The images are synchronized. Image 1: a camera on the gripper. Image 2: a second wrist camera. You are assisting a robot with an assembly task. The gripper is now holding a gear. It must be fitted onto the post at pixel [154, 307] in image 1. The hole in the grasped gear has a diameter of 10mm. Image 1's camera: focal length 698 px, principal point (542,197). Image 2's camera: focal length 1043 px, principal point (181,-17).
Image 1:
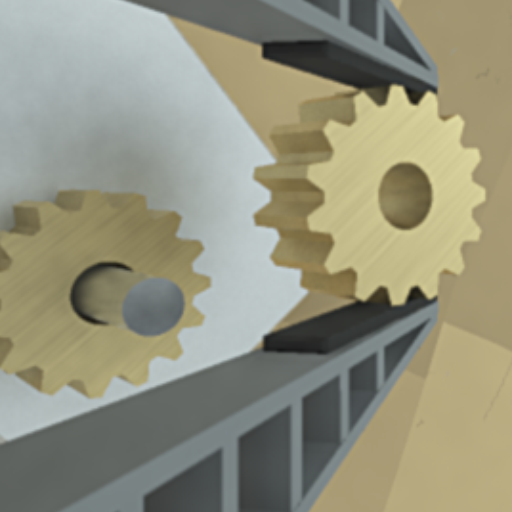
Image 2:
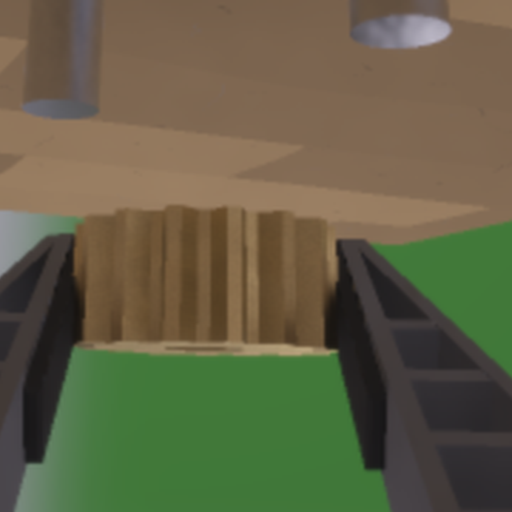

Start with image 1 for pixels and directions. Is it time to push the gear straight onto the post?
Not yet. Shift the gear 20 mm toward the bottom of the picture and 23 mm nearer to the camera. Then guide it straight on.
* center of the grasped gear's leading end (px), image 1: (349,195)
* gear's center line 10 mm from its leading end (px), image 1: (387,195)
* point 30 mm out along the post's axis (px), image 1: (260,337)
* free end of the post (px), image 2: (60,109)
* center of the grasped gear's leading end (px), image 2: (205,228)
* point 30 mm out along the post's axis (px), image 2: (40,414)
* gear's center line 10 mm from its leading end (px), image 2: (204,310)
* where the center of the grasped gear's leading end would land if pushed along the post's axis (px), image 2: (205,164)
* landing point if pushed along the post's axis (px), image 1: (322,194)
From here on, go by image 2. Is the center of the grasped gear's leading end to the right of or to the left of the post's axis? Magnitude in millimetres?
right, 17 mm
